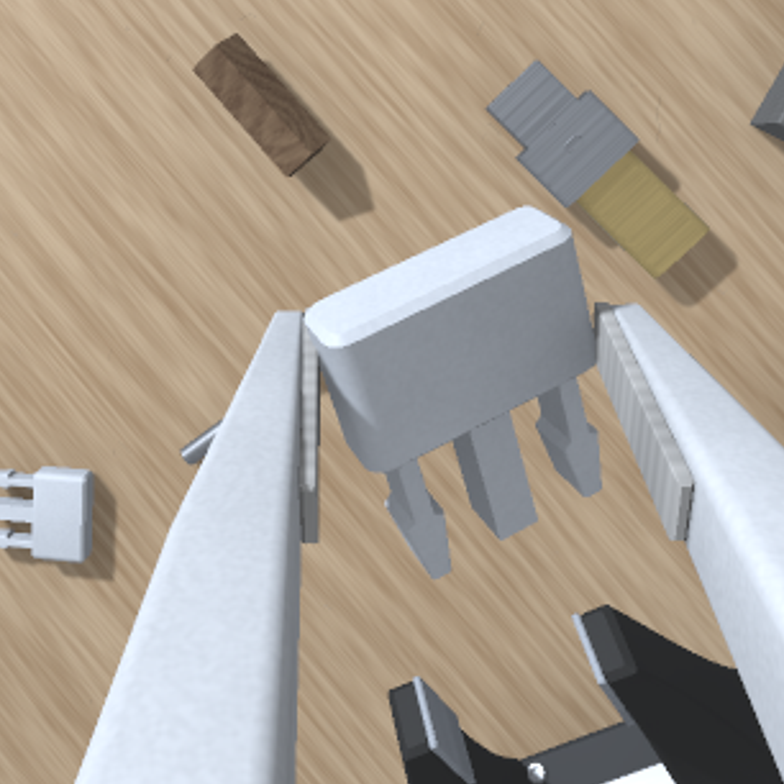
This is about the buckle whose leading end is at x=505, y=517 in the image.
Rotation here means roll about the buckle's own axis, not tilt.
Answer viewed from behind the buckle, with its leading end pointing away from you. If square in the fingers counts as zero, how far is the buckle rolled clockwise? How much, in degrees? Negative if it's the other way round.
-23

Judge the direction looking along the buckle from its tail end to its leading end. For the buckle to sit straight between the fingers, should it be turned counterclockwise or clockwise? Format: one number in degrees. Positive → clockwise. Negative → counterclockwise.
23
